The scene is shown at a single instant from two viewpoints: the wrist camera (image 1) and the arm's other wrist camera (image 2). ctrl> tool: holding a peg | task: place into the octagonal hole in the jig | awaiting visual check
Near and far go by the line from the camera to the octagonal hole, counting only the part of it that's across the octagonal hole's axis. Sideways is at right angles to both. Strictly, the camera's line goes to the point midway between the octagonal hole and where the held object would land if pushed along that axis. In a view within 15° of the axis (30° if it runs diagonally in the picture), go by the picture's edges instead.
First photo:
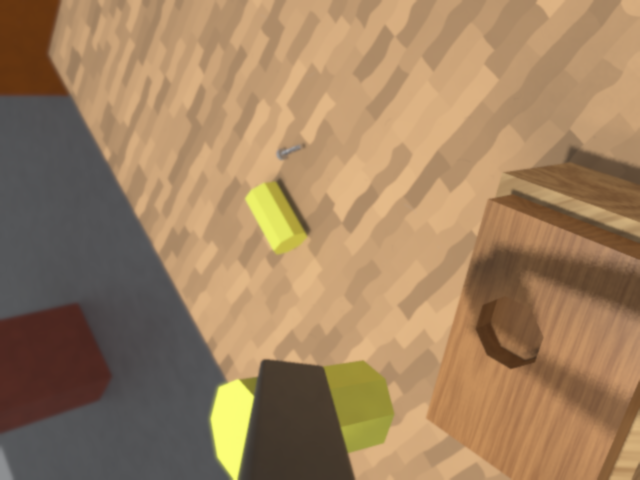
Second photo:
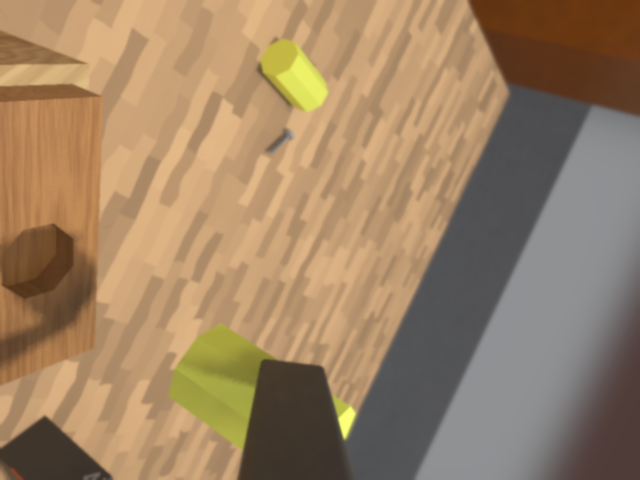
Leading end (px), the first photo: [362, 403]
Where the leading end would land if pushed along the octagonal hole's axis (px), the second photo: [42, 255]
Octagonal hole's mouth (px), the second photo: [39, 261]
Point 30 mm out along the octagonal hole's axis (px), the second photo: [97, 302]
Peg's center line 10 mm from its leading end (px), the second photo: [232, 384]
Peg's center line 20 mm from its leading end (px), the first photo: [302, 416]
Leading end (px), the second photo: [201, 363]

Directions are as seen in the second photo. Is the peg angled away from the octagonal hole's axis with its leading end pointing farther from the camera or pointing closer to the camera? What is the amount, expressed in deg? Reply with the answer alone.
10 degrees closer

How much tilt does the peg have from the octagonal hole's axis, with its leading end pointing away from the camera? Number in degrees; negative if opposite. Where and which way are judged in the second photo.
-10
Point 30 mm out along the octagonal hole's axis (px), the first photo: [457, 357]
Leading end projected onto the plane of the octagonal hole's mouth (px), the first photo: [503, 335]

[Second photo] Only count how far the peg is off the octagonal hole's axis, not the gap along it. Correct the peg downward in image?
Yes
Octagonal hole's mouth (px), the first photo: [508, 332]

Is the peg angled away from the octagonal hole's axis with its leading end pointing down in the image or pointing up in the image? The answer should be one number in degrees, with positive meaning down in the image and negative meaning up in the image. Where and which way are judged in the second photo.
0
